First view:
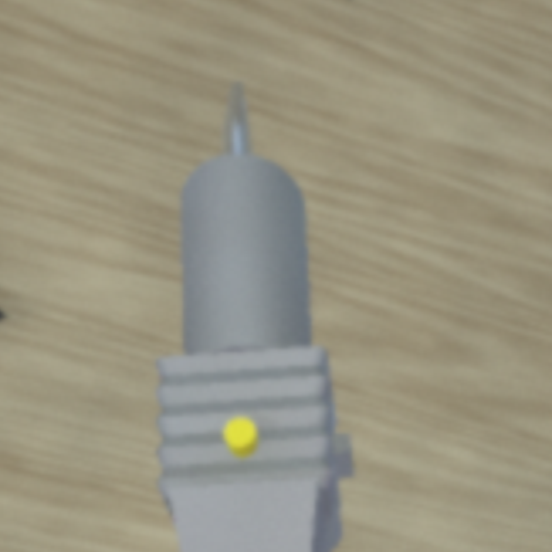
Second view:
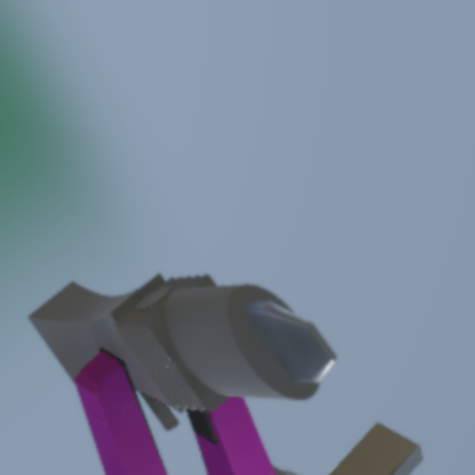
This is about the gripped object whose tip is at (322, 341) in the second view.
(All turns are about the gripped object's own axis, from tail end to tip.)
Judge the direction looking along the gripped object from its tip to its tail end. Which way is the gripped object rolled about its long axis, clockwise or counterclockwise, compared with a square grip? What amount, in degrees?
4.3 deg clockwise

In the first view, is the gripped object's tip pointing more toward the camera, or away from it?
Away
